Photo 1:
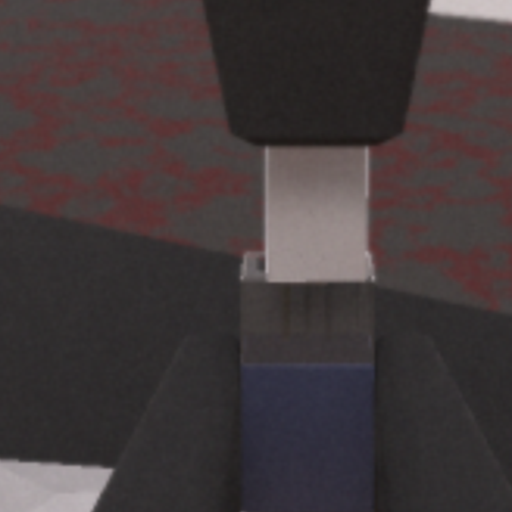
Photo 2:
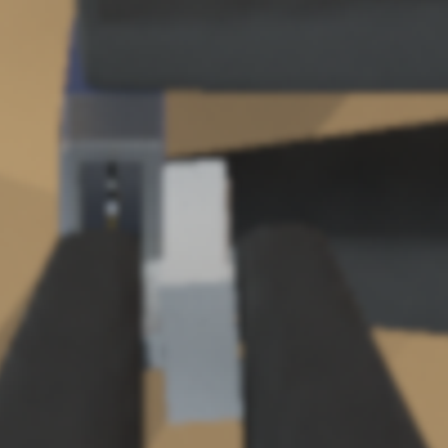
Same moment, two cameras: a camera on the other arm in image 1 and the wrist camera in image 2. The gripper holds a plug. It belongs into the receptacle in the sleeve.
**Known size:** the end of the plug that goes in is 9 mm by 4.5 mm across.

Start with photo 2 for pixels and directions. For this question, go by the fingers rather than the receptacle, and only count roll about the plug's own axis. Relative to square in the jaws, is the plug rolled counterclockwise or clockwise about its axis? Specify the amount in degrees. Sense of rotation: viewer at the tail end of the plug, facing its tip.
counterclockwise, 3 degrees

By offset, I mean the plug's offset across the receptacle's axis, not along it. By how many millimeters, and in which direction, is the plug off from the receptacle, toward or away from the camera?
0.9 mm toward the camera

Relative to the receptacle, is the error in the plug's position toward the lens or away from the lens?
Toward the lens

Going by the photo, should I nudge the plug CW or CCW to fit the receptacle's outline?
Nudge it 4° CW.

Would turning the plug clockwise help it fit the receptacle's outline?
Yes.
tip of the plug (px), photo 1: (315,276)
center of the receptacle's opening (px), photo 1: (307,263)
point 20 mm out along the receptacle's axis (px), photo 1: (307,59)
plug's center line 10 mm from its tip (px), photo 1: (315,170)
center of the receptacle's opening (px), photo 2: (111,217)
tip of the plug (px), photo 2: (197,214)
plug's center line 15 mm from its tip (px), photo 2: (199,320)
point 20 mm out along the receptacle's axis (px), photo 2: (102,363)
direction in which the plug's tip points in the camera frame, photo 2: [-0.03, -0.28, 0.96]
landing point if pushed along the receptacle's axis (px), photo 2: (197,208)
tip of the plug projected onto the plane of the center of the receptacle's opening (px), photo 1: (315,286)
